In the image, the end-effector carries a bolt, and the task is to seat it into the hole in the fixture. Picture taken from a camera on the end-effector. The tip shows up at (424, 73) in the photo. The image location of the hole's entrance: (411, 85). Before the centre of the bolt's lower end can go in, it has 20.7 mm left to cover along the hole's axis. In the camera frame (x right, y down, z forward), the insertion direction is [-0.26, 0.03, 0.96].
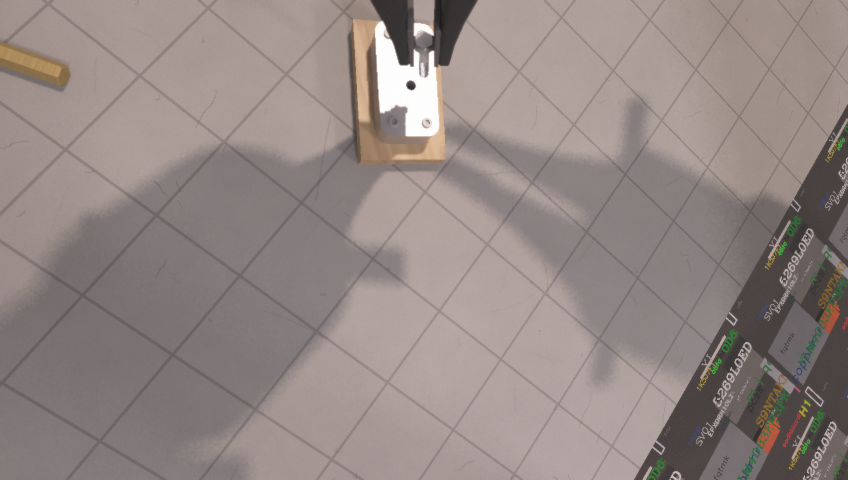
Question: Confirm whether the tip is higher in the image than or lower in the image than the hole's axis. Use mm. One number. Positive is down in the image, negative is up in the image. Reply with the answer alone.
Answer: 3.4
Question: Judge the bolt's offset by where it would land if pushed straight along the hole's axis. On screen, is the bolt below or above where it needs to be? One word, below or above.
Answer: below
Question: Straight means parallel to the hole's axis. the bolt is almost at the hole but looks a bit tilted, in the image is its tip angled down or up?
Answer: its tip is angled down.
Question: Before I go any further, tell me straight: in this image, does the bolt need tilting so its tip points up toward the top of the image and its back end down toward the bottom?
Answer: Yes
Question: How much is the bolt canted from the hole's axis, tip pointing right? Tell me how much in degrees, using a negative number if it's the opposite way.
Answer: 15
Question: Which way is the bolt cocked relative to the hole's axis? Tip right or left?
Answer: right
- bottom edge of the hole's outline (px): (411, 90)
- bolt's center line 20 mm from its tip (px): (424, 42)
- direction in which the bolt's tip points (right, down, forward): [0.00, 0.13, 0.99]
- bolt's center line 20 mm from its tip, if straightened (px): (439, 49)
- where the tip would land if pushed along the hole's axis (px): (411, 93)
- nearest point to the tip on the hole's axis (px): (423, 64)
